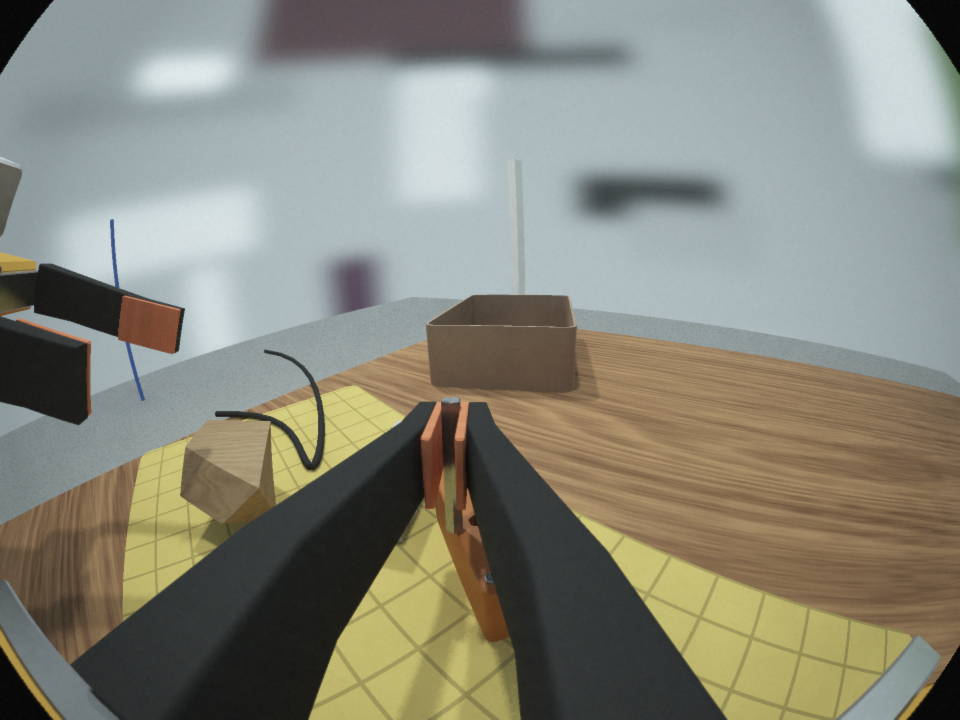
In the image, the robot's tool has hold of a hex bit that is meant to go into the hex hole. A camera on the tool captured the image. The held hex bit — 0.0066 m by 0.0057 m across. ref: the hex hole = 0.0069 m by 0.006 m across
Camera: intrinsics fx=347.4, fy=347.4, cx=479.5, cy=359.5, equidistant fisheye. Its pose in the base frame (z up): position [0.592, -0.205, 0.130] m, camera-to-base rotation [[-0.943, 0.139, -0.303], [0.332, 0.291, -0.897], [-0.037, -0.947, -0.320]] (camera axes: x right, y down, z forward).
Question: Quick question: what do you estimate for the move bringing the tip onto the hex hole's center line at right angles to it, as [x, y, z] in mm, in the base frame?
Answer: [-9.2, -2.2, 0.0]
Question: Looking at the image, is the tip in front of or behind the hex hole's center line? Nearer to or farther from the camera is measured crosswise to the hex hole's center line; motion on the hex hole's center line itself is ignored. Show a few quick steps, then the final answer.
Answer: Tip at (454, 529), hex hole at (477, 520)
Gap along the axis ≈ 0.7 mm
Pushed straight in, it lands at (454, 530)
Its miss has a component of 8.4 px toward the viewer
Scale that way ≈ 1.92 px/mm
Offset = 8.4 / 1.92 = 4.4 mm
=> in front
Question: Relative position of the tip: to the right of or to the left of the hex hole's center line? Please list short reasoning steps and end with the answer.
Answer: Tip at (454, 529), hex hole at (477, 520)
Gap along the axis ≈ 0.7 mm
Pushed straight in, it lands at (454, 530)
Its miss has a component of 23.2 px to the left
Scale that way ≈ 2.77 px/mm
Offset = 23.2 / 2.77 = 8.4 mm
=> left
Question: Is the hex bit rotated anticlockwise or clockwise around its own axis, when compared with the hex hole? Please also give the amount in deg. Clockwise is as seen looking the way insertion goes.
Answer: clockwise, 19°
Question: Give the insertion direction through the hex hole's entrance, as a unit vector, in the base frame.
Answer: [0.00, 0.00, -1.00]
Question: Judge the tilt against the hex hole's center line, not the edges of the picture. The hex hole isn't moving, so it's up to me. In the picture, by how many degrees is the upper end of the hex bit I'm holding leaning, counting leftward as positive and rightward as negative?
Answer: -3°
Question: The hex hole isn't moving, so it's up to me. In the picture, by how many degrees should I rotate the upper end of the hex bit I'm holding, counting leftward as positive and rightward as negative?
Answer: 3°
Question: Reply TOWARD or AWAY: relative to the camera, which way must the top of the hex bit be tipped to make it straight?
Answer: TOWARD
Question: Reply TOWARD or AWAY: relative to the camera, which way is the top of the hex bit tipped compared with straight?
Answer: AWAY
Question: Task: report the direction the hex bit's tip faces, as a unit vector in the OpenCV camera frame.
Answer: [0.00, 0.99, 0.15]
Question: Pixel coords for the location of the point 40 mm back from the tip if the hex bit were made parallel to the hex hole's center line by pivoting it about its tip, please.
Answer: (444, 435)
